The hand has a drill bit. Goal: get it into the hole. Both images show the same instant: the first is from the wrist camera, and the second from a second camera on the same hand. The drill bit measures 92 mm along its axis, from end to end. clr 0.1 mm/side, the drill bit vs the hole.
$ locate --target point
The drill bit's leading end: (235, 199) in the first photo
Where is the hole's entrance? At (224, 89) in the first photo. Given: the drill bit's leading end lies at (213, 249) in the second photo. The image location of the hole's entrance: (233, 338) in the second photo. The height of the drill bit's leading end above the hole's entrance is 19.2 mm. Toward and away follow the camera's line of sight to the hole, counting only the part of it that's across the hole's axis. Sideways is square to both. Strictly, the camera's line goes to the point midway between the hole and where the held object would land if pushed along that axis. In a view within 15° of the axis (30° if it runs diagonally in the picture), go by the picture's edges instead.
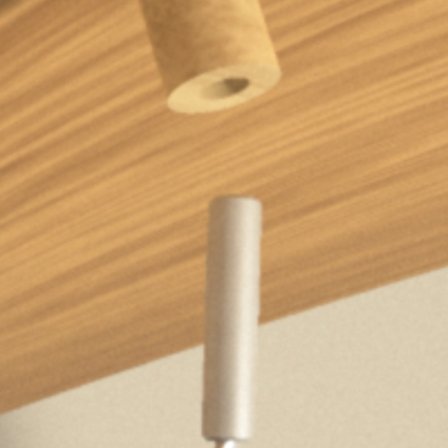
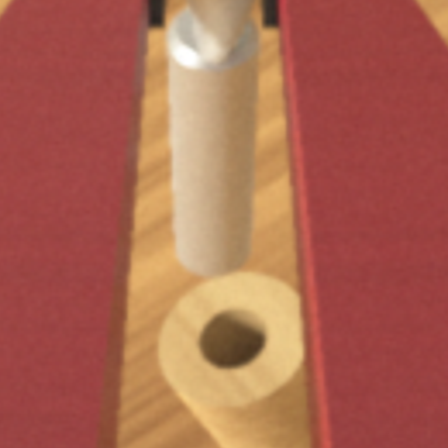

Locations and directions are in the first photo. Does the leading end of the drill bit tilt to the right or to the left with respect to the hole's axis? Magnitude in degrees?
17° right

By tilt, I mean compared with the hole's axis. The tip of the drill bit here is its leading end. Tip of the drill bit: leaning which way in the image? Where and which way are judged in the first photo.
Right

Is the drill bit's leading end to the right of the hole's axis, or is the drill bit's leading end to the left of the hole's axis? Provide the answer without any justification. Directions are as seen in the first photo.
Left

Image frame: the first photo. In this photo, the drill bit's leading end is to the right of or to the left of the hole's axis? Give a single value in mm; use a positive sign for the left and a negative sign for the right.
3.5

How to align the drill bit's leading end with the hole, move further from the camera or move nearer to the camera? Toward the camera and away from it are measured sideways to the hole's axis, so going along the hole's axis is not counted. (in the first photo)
Nearer

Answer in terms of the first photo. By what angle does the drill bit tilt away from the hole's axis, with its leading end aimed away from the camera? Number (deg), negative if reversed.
1
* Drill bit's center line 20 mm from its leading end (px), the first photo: (231, 314)
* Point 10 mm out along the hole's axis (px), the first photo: (239, 141)
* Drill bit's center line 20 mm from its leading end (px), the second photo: (213, 155)
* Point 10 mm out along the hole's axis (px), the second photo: (209, 304)
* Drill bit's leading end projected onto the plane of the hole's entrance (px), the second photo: (257, 319)
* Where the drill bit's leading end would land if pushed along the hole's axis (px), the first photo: (205, 98)
